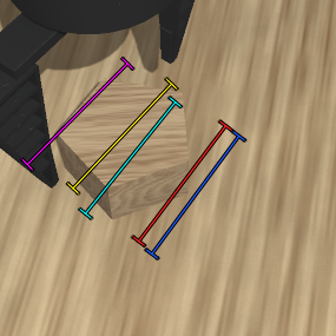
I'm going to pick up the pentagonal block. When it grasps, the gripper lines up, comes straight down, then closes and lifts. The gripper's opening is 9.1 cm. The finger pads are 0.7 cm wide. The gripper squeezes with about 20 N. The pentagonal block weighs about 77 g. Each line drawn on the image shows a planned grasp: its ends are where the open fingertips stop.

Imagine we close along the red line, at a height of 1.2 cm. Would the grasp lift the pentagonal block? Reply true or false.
false
